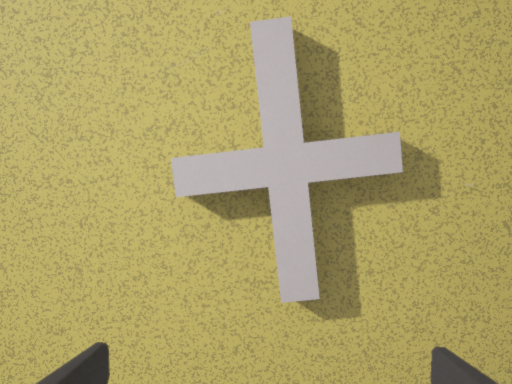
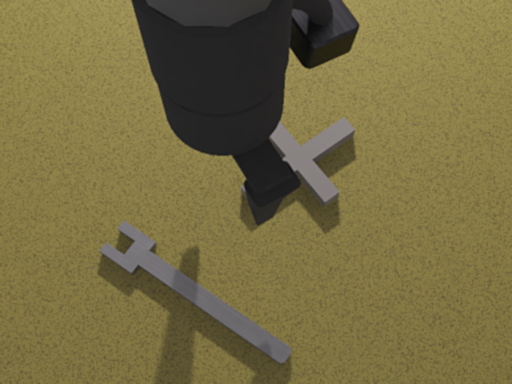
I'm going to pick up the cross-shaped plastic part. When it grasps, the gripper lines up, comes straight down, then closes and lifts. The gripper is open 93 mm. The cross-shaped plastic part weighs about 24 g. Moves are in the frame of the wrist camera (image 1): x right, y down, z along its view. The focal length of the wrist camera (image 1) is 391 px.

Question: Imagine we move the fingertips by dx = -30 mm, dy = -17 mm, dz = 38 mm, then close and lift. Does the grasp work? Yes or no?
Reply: No

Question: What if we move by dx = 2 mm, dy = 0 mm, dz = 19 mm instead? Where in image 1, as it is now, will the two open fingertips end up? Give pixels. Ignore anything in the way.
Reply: (136, 336) and (411, 340)

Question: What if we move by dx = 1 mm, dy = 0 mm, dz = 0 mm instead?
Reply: (111, 360) and (433, 365)

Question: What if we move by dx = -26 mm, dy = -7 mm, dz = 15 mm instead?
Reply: (46, 320) and (329, 323)
